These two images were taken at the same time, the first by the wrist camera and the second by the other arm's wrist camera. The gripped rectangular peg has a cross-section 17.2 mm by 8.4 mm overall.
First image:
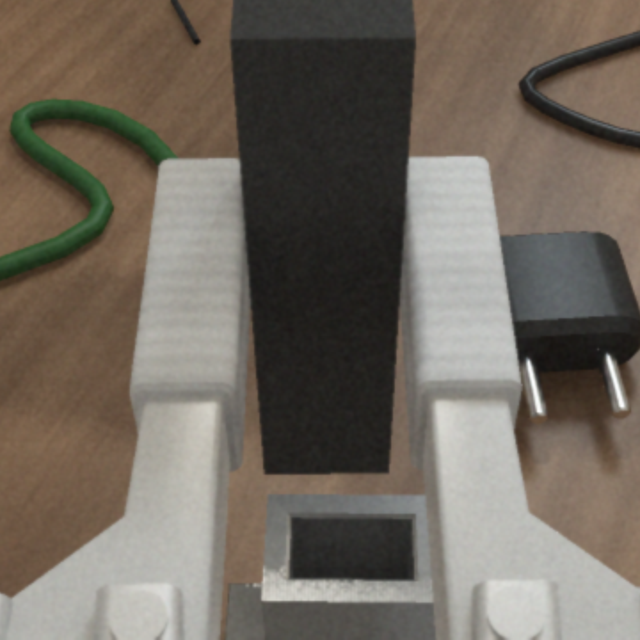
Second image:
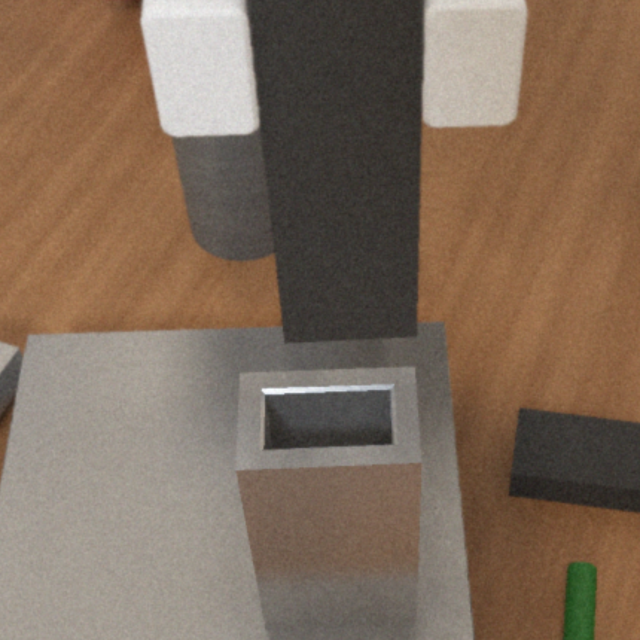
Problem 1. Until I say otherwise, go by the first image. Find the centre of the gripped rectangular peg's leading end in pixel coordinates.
(326, 448)
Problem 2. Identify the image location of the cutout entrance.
(351, 546)
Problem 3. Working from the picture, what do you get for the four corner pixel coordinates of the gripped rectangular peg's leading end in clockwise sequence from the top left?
(265, 423), (386, 422), (389, 473), (264, 474)
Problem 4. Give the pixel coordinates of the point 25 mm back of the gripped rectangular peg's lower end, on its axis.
(325, 336)
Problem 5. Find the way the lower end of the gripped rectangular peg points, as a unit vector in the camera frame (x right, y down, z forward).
[0.00, 0.70, 0.72]
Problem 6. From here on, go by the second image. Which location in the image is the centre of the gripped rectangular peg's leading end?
(349, 315)
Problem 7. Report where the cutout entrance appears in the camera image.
(328, 416)
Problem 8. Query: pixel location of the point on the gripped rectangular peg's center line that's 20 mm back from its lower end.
(344, 204)
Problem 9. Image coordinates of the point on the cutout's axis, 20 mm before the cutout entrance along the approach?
(322, 328)
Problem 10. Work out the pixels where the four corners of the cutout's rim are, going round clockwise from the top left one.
(264, 391), (390, 387), (394, 442), (263, 447)
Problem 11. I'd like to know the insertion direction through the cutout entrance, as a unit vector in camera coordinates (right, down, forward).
[-0.04, 0.61, 0.79]
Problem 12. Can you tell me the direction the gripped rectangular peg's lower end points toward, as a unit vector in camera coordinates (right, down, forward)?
[-0.04, 0.61, 0.79]
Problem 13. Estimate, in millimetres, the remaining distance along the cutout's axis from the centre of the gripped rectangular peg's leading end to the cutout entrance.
24 mm
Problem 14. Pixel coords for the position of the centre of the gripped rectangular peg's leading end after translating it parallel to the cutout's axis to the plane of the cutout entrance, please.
(354, 425)
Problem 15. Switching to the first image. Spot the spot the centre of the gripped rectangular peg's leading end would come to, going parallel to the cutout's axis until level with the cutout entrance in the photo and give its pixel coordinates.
(327, 535)
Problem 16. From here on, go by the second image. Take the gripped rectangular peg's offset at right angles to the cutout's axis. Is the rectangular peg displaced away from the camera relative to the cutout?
No
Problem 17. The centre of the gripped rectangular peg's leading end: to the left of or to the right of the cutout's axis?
Right
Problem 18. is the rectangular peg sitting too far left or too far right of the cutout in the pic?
too far right
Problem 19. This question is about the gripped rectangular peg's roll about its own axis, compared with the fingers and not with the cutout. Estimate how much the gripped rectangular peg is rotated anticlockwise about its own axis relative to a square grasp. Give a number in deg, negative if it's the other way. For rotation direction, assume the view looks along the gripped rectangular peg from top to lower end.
0
